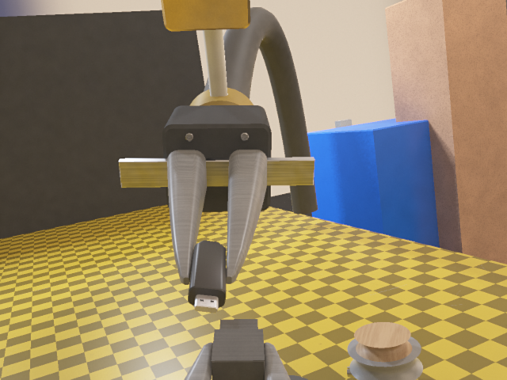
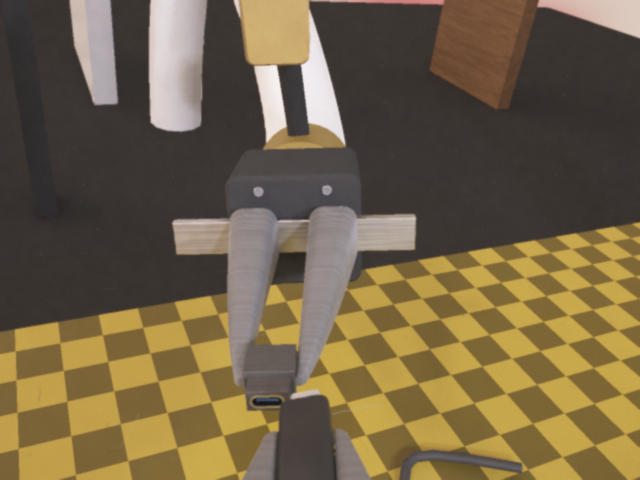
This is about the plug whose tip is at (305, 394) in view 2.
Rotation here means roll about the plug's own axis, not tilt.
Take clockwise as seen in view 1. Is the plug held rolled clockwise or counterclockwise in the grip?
Clockwise
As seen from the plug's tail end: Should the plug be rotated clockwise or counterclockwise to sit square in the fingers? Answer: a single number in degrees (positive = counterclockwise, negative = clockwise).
-9
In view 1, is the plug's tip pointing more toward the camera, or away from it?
Toward
